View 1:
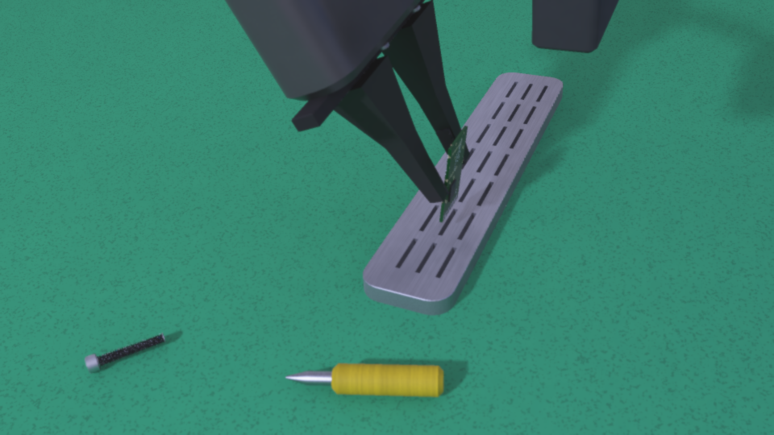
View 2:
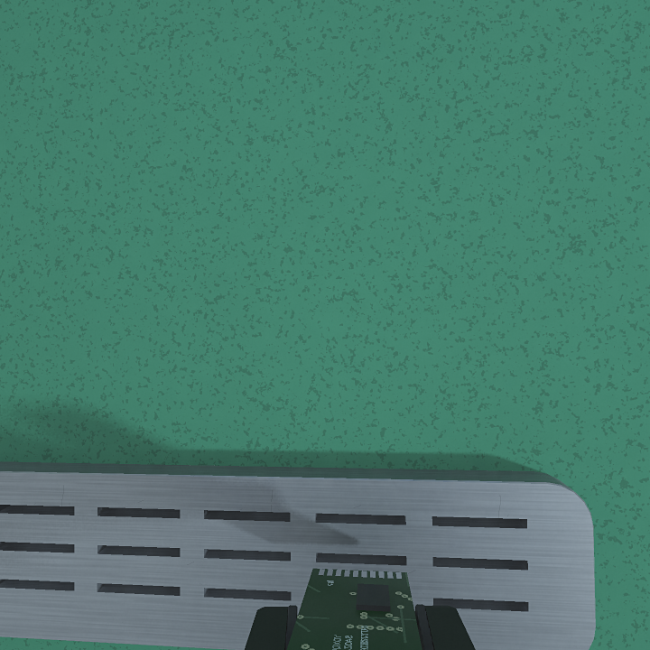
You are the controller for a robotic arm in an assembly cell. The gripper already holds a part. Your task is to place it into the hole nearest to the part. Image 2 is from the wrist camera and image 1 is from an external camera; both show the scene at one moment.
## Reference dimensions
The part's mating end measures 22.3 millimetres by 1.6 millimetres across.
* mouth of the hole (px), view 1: [448, 221]
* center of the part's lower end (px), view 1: [448, 209]
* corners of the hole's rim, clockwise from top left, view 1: [453, 208], [457, 209], [442, 235], [437, 234]
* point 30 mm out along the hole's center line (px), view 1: [447, 172]
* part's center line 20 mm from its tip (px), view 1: [452, 177]
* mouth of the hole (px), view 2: [360, 559]
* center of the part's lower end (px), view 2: [359, 573]
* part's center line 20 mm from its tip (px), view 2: [356, 615]
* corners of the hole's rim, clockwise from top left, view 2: [315, 552], [406, 556], [406, 565], [315, 562]
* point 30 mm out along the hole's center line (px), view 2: [359, 639]
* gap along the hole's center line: 7.5 mm
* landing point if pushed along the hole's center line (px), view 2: [359, 557]
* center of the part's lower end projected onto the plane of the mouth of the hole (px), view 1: [448, 221]
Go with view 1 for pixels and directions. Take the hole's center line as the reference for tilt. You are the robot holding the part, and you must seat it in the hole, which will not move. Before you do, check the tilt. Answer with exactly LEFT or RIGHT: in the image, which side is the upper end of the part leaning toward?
RIGHT
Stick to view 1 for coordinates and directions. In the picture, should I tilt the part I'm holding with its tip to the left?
No
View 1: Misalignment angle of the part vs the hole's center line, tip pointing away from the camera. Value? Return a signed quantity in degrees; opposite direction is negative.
2
